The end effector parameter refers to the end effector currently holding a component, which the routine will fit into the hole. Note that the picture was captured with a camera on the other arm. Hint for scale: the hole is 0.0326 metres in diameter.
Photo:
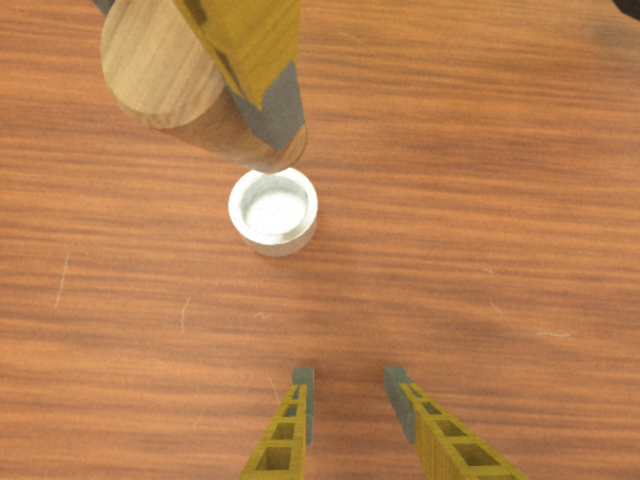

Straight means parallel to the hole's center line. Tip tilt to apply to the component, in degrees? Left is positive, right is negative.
+19°

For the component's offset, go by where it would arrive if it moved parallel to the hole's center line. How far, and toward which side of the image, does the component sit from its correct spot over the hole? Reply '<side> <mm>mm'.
right 5.6mm

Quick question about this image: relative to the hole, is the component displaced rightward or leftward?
It's displaced rightward.

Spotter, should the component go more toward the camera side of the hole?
Yes

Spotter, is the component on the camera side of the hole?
No

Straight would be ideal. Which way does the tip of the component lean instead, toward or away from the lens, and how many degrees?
Away from the lens, 19°

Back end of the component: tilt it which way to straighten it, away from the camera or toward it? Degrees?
Away from the camera, 19°

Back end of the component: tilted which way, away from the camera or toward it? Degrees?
Toward the camera, 19°
